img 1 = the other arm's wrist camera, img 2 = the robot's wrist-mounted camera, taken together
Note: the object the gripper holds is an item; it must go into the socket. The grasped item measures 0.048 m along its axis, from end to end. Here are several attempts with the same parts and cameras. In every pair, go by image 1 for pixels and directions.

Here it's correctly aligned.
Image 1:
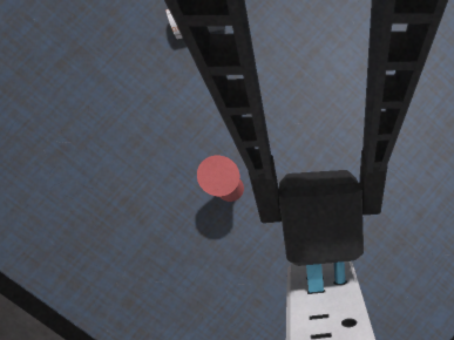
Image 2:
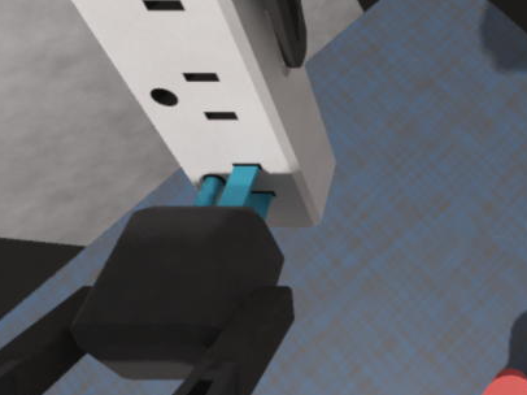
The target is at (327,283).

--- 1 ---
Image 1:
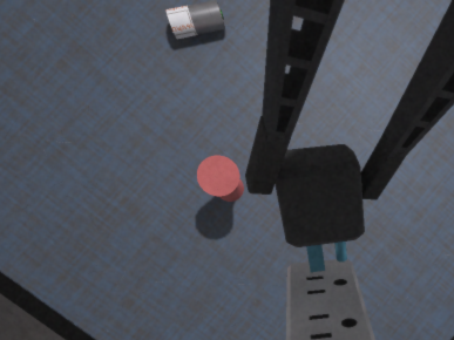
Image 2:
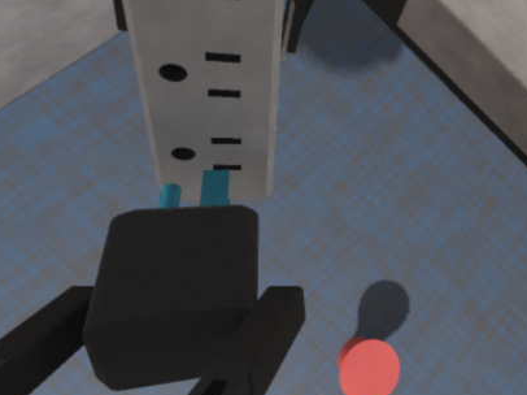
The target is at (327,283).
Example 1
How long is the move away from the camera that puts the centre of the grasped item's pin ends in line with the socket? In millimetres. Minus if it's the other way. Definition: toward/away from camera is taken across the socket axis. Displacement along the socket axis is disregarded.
-1.4
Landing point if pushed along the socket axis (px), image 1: (330,281)

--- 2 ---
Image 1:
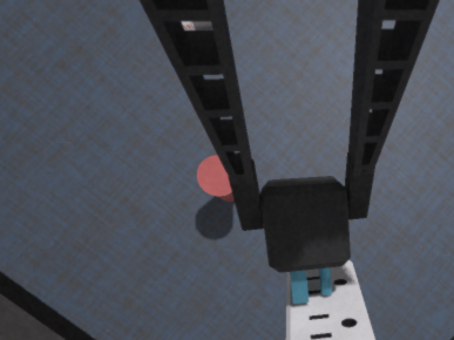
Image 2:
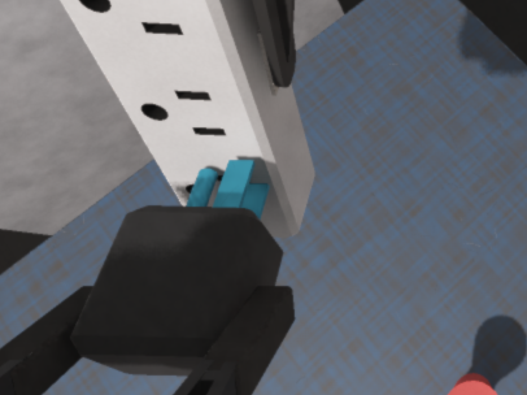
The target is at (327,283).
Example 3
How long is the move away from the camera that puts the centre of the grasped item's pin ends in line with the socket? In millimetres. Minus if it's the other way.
11.0
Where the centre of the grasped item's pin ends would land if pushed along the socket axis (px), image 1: (313,297)

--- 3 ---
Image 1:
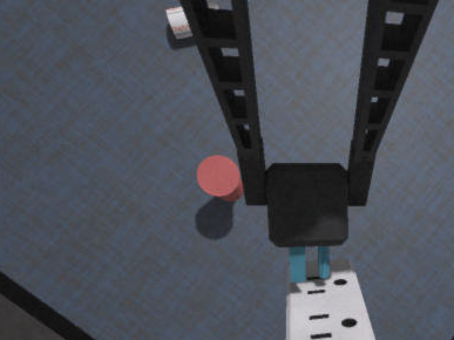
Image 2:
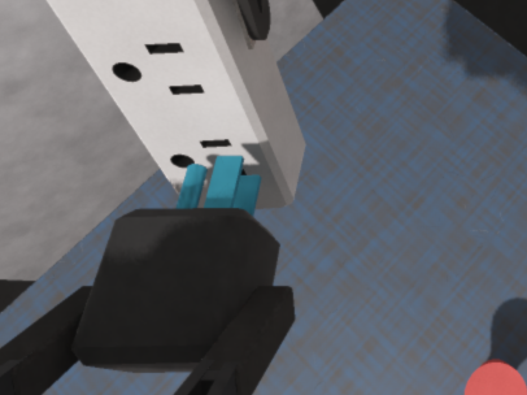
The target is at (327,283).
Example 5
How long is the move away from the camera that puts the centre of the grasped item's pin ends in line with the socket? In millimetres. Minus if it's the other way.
3.6
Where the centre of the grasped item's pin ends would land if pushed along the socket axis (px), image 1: (311,289)

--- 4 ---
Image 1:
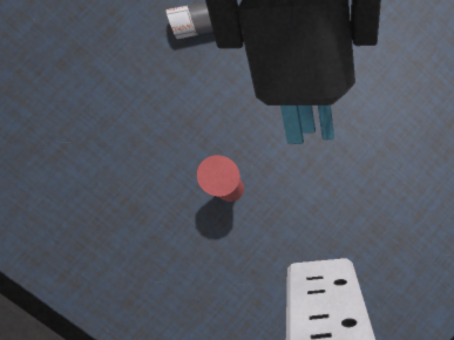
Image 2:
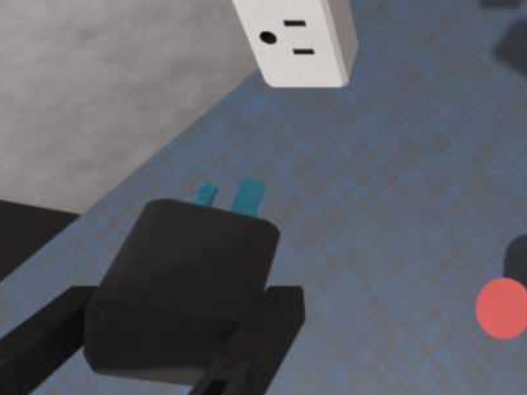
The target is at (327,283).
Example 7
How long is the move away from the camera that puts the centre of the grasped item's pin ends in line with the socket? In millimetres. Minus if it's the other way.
-5.4
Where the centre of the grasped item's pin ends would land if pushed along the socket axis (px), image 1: (325,278)

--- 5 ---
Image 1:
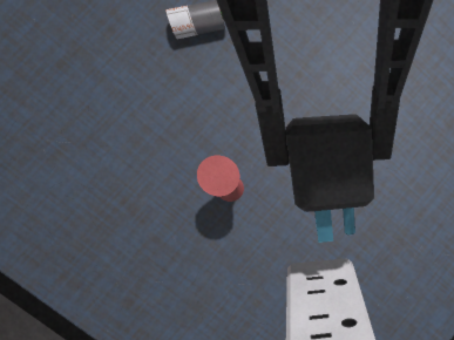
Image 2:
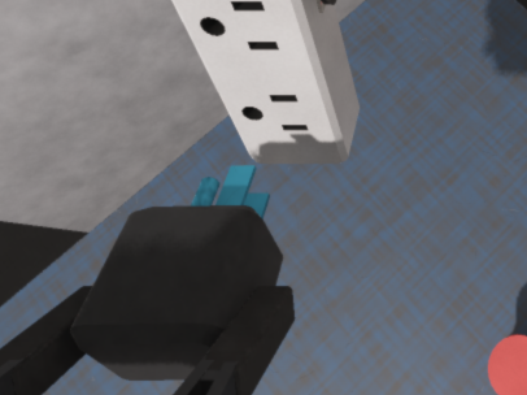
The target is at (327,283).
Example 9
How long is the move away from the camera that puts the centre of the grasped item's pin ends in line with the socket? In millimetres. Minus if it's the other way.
-4.4
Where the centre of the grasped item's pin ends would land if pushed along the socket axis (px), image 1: (339,278)
